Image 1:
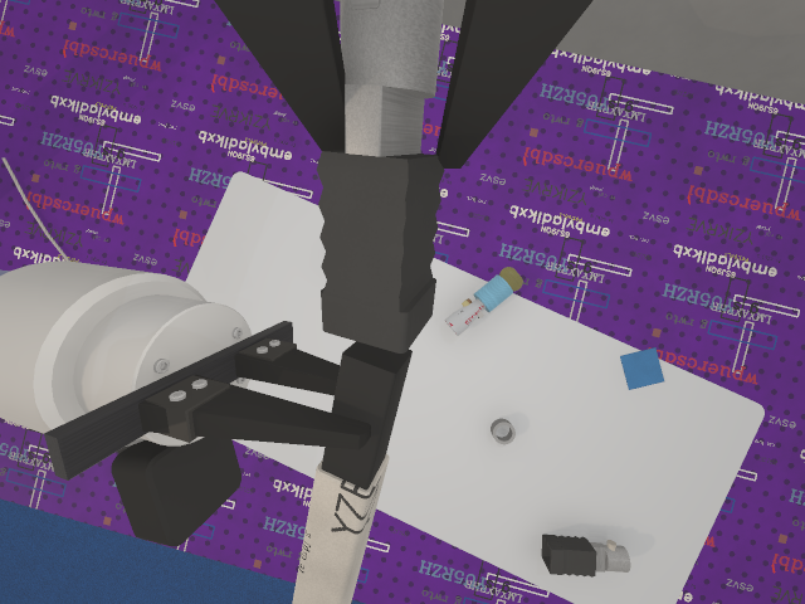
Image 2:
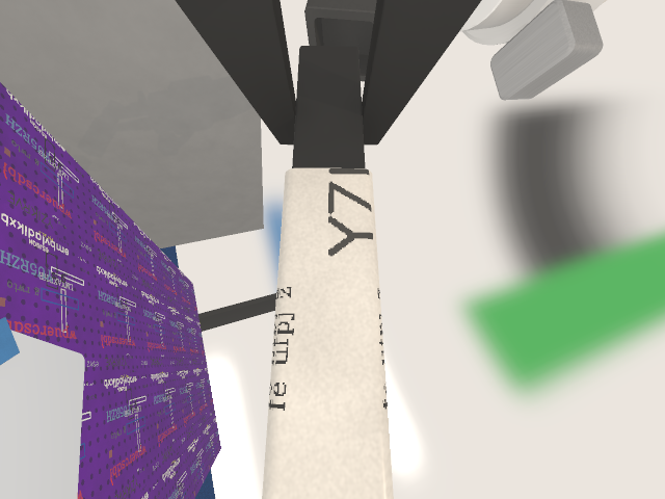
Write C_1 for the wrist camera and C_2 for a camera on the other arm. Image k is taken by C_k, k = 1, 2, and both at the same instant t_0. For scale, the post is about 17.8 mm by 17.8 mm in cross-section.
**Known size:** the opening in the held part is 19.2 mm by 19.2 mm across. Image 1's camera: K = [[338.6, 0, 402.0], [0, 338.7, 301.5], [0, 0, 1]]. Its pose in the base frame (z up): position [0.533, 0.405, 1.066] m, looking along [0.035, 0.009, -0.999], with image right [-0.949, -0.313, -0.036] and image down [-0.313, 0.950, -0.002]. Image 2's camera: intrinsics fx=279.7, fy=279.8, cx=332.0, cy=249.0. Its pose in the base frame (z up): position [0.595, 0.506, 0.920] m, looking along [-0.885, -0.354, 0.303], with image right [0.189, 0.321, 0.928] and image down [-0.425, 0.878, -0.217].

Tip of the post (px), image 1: (379, 352)
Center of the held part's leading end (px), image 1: (380, 322)
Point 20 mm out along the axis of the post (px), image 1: (392, 293)
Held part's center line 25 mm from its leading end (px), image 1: (383, 238)
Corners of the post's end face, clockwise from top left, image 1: (341, 353), (365, 333), (413, 350), (396, 374)
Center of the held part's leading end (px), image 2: (344, 49)
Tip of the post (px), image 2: (329, 74)
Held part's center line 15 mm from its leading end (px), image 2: (351, 17)
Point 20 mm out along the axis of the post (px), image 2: (329, 34)
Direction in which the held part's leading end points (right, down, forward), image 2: [-0.17, 0.95, -0.26]
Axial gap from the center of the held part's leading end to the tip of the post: 12.2 mm
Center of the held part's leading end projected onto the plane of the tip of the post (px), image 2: (344, 74)
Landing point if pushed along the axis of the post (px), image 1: (372, 358)
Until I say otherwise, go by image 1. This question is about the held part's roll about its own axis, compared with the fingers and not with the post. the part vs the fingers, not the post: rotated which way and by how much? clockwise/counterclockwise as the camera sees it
clockwise, 23°
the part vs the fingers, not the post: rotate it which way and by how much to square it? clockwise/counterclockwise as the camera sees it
counterclockwise, 23°
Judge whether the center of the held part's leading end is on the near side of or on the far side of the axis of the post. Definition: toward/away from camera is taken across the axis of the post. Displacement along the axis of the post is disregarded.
Near side
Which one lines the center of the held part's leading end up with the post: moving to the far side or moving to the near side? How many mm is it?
4.9 mm to the far side
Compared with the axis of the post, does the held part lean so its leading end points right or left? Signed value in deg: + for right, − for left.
9
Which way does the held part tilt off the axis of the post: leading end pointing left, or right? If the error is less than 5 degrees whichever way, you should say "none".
Right
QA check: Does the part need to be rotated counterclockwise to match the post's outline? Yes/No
Yes
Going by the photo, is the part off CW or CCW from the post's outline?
It's off 3° CW.
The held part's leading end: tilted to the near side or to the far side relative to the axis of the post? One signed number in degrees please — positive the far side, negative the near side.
8
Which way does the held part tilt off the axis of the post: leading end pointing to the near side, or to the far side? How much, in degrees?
8 degrees to the far side
